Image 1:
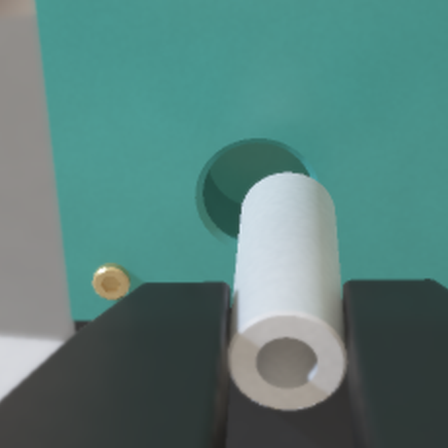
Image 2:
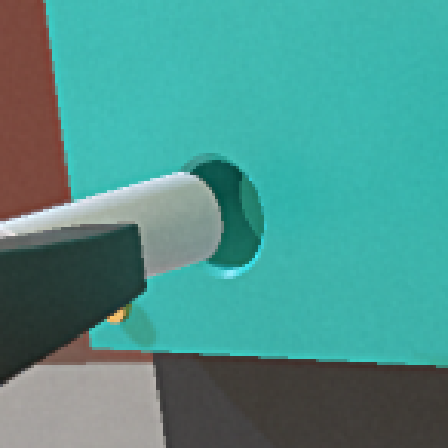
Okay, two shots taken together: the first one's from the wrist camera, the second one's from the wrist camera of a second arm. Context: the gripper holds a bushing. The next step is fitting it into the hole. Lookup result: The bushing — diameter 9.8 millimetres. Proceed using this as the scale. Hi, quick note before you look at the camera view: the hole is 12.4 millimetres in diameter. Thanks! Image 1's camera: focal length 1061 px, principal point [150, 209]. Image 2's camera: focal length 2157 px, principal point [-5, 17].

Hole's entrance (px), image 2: [216, 216]
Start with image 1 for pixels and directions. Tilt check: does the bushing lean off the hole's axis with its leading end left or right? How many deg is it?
1° right
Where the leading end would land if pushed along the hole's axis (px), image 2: [237, 204]
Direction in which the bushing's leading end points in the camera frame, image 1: [0.12, -0.44, 0.89]
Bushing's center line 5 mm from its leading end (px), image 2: [155, 226]
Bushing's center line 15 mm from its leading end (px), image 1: [287, 287]
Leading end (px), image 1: [288, 215]
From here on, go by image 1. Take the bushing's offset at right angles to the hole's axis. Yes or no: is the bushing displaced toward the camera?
Yes
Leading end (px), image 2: [188, 216]
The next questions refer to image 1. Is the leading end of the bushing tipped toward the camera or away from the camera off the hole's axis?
Toward
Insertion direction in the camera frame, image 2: [0.74, -0.11, 0.67]
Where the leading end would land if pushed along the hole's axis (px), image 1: [287, 185]
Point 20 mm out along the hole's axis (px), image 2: [89, 248]
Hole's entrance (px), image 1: [257, 197]
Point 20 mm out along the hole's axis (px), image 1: [254, 279]
